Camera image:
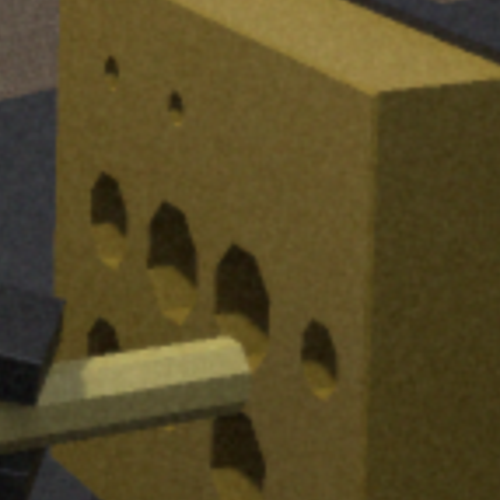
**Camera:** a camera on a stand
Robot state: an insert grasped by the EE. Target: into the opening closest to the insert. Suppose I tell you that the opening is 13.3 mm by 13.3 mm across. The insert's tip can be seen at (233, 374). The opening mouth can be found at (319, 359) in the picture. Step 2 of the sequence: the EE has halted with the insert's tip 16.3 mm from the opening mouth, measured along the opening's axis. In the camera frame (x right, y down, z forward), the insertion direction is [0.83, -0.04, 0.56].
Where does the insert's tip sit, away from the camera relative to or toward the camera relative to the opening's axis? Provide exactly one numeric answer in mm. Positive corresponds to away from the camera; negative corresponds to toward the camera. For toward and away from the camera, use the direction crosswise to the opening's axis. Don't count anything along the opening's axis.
0
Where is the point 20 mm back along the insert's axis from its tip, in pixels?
(124, 392)
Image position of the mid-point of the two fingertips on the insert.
(44, 407)
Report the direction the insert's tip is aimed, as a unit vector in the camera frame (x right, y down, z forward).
[0.83, -0.03, 0.56]
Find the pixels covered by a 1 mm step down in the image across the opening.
5.8
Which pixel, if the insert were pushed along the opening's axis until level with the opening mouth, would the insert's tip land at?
(318, 360)
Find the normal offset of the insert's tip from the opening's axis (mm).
0 mm
